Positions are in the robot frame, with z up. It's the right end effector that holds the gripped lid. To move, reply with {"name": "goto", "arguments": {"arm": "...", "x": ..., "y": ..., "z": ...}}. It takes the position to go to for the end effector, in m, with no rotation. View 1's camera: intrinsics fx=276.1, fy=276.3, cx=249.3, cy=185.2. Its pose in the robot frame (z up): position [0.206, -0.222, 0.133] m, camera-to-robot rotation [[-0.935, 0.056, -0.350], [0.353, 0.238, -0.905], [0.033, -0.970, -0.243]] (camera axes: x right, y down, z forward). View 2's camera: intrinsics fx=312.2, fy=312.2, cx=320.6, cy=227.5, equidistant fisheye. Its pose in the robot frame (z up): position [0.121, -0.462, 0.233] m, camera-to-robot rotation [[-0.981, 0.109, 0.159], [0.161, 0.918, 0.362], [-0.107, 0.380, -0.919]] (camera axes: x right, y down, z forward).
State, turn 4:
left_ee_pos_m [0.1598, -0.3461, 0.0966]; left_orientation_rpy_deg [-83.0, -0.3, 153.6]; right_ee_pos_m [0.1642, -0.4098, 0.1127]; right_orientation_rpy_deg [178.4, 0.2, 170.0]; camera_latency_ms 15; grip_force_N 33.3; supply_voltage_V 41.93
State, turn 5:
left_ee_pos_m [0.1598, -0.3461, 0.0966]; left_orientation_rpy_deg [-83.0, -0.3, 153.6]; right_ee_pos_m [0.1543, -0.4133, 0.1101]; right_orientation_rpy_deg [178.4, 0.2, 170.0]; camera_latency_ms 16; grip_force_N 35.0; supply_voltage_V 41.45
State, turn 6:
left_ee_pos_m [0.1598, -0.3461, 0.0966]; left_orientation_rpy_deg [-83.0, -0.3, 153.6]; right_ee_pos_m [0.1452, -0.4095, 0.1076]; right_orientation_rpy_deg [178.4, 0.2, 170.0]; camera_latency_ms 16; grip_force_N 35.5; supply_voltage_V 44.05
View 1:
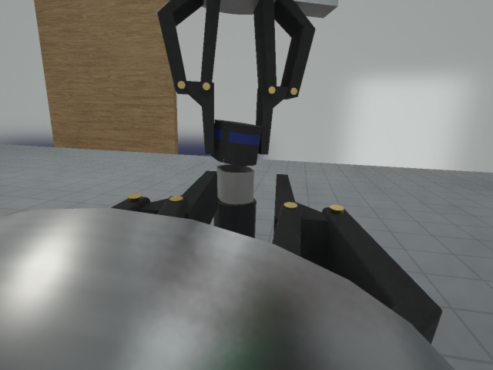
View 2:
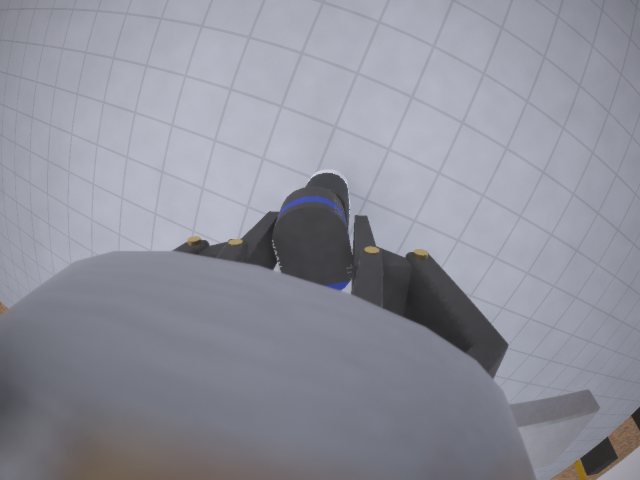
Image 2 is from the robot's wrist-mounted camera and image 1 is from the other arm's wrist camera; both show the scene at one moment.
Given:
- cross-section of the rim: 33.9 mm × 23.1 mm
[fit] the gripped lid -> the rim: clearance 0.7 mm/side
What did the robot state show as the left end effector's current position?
[0.1598, -0.3461, 0.0966]
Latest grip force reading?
35.5 N
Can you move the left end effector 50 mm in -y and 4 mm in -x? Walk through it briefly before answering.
Now at [0.1598, -0.3461, 0.0966]
Move by [-0.0040, -0.0500, 0.0000]
x: 0.1598 - 0.0040 = 0.1558
y: -0.3461 - 0.0500 = -0.3961
z: 0.0966 + 0.0000 = 0.0966
So: {"name": "goto", "arguments": {"arm": "left", "x": 0.1558, "y": -0.3961, "z": 0.0966}}
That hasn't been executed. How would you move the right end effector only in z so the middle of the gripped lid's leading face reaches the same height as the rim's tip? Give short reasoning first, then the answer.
Now at [0.1452, -0.4095, 0.1076]
Move by [0.0000, 0.0000, -0.0050]
x: 0.1452 + 0.0000 = 0.1452
y: -0.4095 + 0.0000 = -0.4095
z: 0.1076 - 0.0050 = 0.1026
So: {"name": "goto", "arguments": {"arm": "right", "x": 0.1452, "y": -0.4095, "z": 0.1026}}
